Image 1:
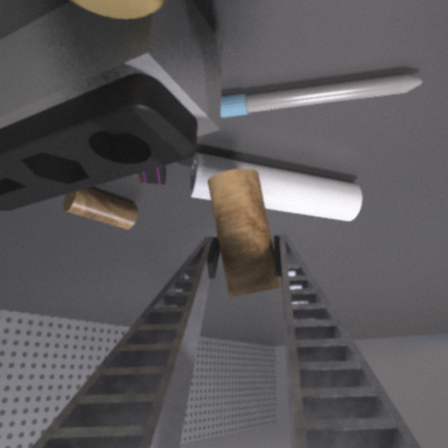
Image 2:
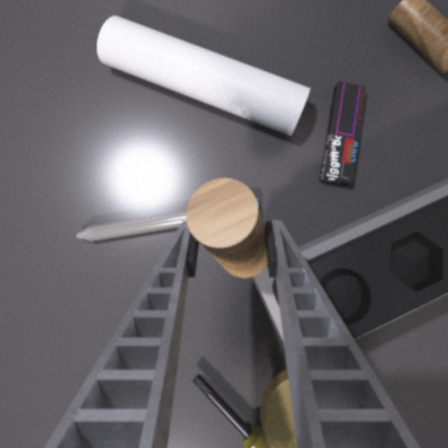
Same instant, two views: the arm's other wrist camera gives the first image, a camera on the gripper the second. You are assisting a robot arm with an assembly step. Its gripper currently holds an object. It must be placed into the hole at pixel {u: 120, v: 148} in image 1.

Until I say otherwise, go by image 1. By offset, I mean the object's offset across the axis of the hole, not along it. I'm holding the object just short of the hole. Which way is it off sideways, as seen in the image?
Right.
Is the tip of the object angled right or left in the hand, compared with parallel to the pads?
Left
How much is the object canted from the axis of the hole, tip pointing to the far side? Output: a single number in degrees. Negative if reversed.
-10
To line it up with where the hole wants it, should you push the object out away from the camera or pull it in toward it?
Pull in
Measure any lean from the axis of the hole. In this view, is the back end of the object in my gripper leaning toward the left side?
No
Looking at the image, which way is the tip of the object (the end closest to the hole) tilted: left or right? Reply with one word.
left
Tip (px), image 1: (233, 177)
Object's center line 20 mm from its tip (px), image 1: (242, 224)
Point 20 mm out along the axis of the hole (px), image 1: (114, 195)
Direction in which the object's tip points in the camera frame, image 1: [-0.20, -0.98, 0.10]
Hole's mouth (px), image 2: (344, 296)
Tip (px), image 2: (244, 250)
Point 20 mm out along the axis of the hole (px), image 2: (360, 302)
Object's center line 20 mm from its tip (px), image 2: (236, 237)
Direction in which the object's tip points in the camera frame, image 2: [0.17, 0.42, 0.89]
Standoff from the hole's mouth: 3.3 mm
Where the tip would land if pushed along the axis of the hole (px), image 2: (244, 250)
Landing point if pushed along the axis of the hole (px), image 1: (233, 171)
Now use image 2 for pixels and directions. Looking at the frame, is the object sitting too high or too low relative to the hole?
Too high
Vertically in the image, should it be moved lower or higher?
Lower
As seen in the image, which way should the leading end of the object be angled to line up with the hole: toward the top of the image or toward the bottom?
top
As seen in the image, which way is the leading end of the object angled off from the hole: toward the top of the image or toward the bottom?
bottom
